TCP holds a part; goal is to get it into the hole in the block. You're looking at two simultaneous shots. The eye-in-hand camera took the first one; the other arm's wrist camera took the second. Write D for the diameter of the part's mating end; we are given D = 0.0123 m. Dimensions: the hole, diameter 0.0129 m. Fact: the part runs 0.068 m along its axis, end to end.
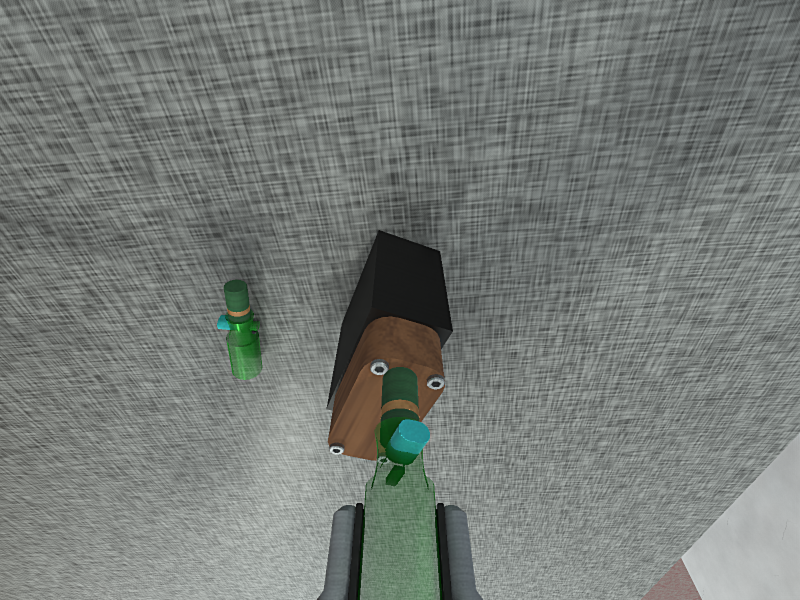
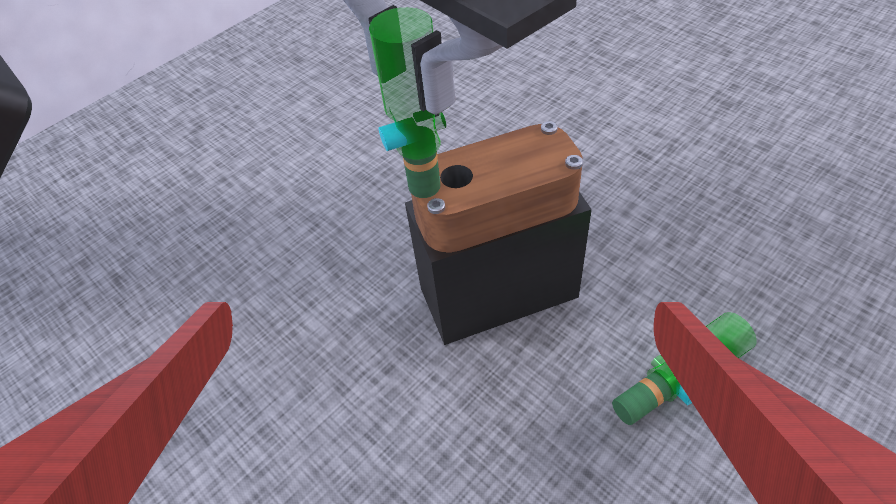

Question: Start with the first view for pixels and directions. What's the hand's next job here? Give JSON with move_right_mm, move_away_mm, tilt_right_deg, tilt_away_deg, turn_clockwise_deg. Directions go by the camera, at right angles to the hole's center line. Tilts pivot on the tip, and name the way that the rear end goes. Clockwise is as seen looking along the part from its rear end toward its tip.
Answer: {"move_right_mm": -0.3, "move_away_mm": 15.3, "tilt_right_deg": 0, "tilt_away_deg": 0, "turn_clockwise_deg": 0}
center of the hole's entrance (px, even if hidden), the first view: (399, 394)
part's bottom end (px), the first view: (399, 378)
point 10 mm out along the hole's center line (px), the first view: (398, 416)
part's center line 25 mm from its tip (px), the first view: (399, 442)
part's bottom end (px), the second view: (424, 186)
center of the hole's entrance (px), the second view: (456, 176)
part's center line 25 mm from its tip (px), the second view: (417, 136)
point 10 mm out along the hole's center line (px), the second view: (454, 157)
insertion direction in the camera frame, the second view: [0.08, 0.63, 0.77]
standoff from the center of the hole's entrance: 5.1 mm
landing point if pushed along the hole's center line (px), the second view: (426, 196)
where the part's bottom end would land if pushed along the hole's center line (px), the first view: (399, 367)
